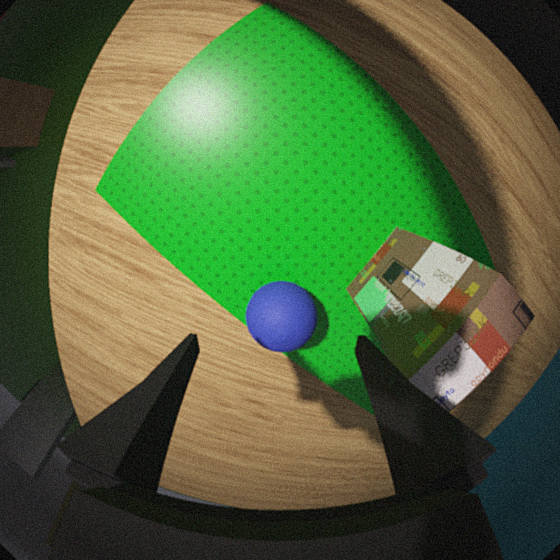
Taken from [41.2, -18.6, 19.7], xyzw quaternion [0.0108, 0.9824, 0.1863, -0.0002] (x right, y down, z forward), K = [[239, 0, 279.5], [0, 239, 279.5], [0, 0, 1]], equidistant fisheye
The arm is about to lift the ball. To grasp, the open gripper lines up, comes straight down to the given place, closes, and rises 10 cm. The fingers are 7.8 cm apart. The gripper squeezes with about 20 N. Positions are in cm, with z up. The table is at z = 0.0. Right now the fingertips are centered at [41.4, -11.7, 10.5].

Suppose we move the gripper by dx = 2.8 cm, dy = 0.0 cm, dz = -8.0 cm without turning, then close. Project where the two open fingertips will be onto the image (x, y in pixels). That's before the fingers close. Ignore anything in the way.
[195, 282] and [292, 283]

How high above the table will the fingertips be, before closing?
2.4 cm

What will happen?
A finger hits the ball on the way in.

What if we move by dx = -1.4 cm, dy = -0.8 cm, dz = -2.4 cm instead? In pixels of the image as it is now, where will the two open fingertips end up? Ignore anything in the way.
[231, 304] and [368, 305]

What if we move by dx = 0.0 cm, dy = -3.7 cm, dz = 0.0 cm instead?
[183, 271] and [365, 273]

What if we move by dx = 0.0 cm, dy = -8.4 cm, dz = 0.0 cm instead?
[173, 159] and [371, 160]

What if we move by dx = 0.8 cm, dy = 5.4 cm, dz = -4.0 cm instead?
[217, 368] and [321, 370]
